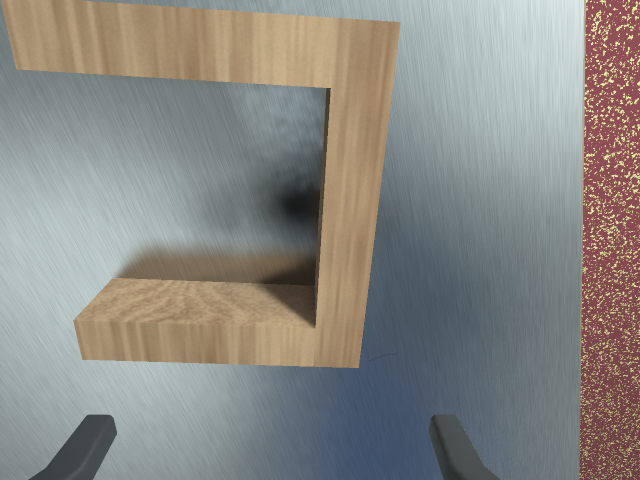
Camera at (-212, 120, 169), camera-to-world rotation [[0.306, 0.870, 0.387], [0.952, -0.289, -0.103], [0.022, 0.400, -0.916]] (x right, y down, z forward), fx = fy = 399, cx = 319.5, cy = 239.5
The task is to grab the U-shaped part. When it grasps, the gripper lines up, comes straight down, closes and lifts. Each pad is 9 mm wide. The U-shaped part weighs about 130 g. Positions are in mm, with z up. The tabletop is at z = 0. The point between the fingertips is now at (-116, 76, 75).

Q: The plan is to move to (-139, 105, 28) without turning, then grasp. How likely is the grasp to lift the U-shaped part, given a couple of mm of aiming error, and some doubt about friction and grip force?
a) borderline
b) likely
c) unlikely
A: b

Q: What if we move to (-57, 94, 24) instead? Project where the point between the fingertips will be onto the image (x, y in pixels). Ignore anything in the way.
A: (360, 412)

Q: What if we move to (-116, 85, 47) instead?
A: (303, 358)
